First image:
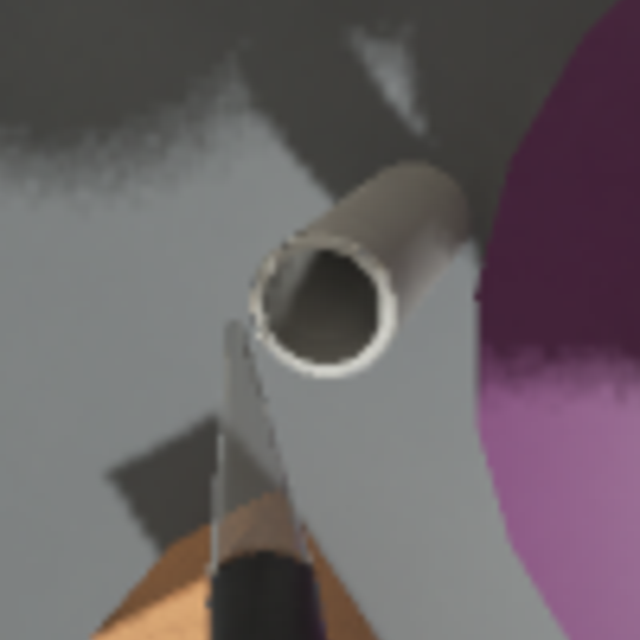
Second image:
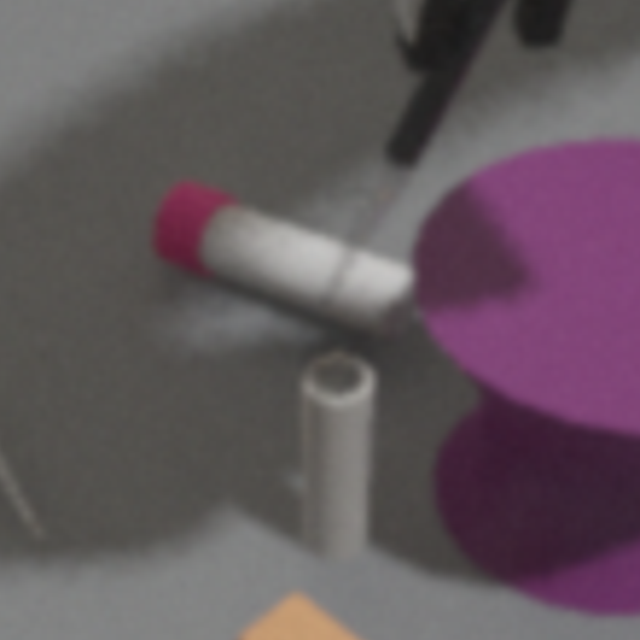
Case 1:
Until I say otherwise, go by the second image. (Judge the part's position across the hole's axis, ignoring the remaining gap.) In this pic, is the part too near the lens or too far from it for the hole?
Too far
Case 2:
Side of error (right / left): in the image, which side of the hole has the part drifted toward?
Left
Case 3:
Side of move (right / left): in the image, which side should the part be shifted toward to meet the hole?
Right
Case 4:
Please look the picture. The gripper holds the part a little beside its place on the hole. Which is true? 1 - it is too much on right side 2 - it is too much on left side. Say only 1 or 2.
2
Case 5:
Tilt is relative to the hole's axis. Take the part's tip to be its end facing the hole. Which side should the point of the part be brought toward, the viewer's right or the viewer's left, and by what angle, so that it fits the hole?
The viewer's right, 19.6°
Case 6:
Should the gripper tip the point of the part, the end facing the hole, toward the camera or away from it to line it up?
Toward the camera
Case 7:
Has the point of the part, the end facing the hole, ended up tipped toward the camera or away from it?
Away from it
